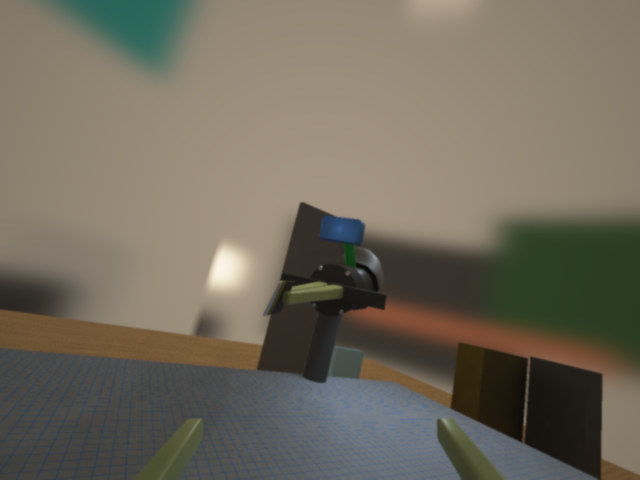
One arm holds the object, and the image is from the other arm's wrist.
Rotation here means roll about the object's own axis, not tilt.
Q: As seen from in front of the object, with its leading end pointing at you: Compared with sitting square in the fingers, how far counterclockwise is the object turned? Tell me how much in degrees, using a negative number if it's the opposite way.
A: -17
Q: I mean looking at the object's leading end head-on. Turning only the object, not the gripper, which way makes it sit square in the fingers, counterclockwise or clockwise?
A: counterclockwise
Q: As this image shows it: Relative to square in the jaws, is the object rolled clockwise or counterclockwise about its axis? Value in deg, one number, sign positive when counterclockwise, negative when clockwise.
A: -17
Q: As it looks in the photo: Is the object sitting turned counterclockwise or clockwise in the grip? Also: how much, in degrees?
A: clockwise, 17°
